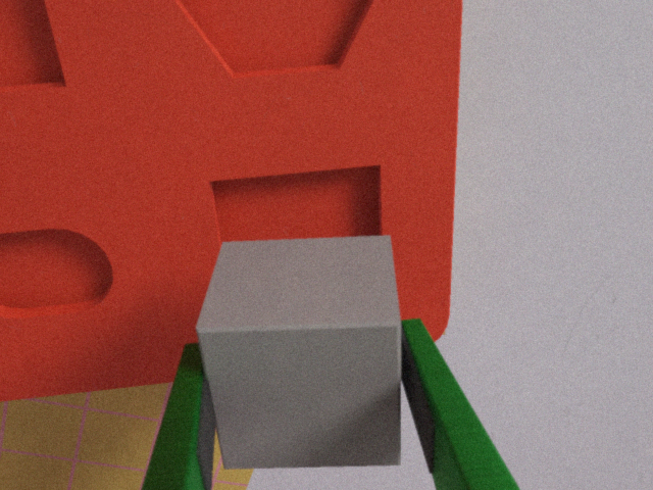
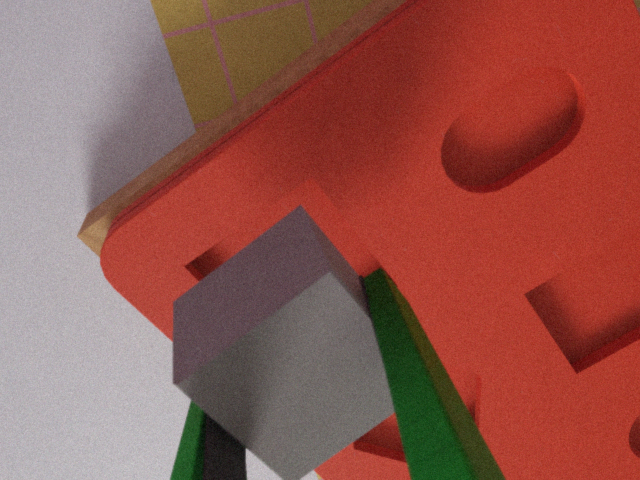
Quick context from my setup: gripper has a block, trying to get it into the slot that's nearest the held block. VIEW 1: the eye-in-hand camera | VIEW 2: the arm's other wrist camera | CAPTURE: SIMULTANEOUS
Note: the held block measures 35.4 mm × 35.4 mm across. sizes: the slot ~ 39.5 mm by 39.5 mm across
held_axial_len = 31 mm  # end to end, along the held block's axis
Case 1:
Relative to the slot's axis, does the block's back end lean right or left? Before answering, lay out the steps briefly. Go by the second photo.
Leading end at [284, 305]
30 mm back along its center line: [307, 383]
If it were straight, that would be at [293, 395]
The difference has a component of 16.2 px right
At about 5.29 px/mm, that's 16.2 / 5.29 = 3.1 mm
Its back end leans asin(3.1 / 30) = 6° that way, so its leading end points left
=> right
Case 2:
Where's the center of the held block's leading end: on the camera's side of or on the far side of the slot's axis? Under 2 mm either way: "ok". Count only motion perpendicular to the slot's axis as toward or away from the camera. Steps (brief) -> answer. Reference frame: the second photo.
The second photo: leading end at [284, 305], slot at [294, 276]
The first photo: leading end at [312, 305], slot at [302, 247]
Let g be the gap along the axis, d the offset away from the second photo's camera, and s the offset to the right in the second photo
s ≈ -3.1 mm
In the second photo it looks 6.2 mm out along the axis: 0.54 g + 0.84 d + 0.01 s = 6.2
In the first photo it looks 13.2 mm out along the axis: 0.49 g - 0.72 d - 0.48 s = 13.2
Solving: g = 17.9 mm, d = -4.1 mm
=> camera's side
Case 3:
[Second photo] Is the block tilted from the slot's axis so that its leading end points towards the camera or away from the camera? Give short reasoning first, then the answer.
If it were straight, the block would be seen about 35° from end-on
It's seen about 31° from end-on
Its back end leans 35 - 31 = 4° towards the camera, so its leading end points away from the camera
=> away
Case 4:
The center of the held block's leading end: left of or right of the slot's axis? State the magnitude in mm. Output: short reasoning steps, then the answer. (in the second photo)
Leading end at [284, 305], slot at [294, 276]
Gap along the axis ≈ 17.9 mm
Pushed straight in, it lands at [280, 264]
Its miss has a component of 12.1 px left
Scale that way ≈ 3.92 px/mm
Offset = 12.1 / 3.92 = 3.1 mm
=> left, 3.1 mm
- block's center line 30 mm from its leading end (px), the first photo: [305, 399]
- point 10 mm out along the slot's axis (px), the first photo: [305, 268]
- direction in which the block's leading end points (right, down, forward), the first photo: [0.02, -0.51, 0.86]
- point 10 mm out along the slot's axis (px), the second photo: [296, 298]
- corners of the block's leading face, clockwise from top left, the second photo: [176, 300], [299, 207], [383, 309], [270, 391]
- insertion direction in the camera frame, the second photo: [-0.10, -0.49, 0.86]
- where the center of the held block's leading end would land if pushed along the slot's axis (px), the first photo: [306, 265]
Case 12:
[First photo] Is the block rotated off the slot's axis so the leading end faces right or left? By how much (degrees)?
right, 7°
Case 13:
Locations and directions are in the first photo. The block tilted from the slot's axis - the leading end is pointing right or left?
right
